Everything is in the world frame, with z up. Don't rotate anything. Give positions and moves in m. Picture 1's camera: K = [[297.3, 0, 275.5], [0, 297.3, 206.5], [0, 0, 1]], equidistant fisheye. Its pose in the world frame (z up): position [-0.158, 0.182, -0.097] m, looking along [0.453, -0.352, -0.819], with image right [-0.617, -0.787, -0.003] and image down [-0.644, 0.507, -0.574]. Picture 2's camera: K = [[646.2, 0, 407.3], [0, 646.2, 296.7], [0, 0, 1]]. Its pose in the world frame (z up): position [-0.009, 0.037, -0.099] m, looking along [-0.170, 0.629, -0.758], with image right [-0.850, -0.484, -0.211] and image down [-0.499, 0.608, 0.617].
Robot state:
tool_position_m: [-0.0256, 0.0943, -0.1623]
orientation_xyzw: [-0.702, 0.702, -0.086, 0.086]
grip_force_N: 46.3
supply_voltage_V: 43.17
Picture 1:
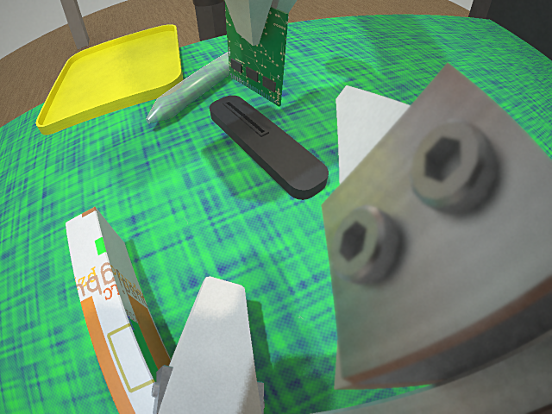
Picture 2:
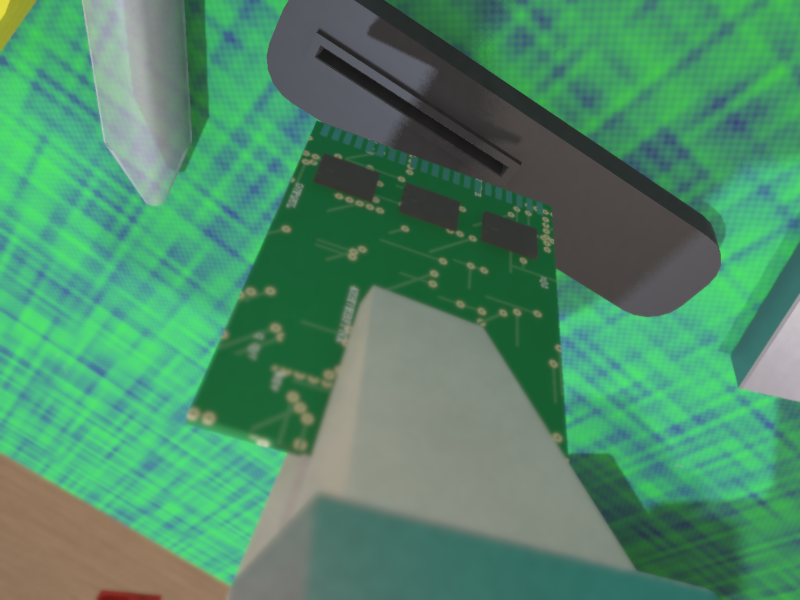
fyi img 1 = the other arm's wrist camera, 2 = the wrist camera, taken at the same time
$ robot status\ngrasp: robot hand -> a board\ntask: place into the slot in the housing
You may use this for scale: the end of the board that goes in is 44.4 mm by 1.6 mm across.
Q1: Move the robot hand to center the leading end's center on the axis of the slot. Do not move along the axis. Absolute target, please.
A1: [-0.0182, 0.0990, -0.1623]
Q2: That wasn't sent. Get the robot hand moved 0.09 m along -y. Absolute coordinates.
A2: [-0.0256, 0.0043, -0.1623]
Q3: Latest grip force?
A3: 46.3 N
